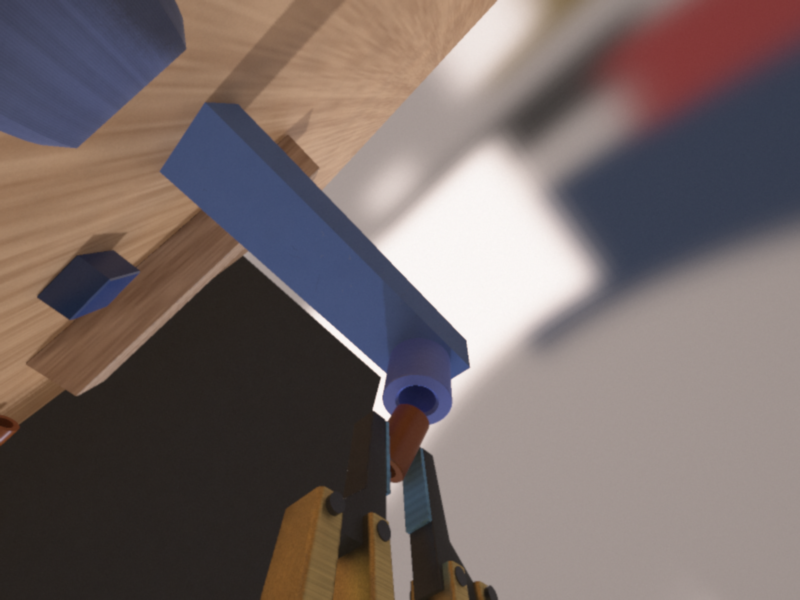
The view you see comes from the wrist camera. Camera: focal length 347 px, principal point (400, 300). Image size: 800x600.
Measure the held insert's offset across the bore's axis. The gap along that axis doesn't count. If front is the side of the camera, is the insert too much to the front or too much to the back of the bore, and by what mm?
Too much to the back, 2.8 mm.
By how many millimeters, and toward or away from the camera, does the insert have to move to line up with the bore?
2.8 mm toward the camera.
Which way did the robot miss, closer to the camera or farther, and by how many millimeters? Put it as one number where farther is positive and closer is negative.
+2.8 mm
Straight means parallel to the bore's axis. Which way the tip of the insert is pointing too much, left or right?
It points too much to the right.
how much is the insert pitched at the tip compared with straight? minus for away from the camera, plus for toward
+5°
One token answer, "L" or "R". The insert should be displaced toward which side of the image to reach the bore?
R
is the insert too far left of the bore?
yes
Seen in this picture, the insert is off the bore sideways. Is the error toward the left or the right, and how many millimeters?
Toward the left, 1.5 mm
